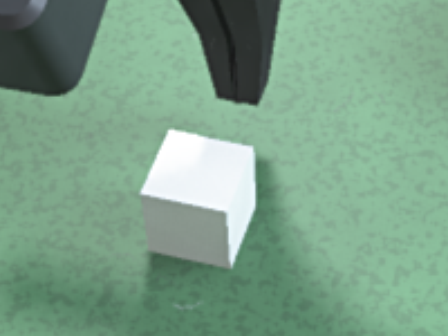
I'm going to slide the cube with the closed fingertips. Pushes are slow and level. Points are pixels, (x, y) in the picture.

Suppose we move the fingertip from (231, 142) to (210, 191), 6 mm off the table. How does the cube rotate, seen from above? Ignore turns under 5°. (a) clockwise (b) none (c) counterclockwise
b

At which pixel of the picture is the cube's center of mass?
(200, 199)
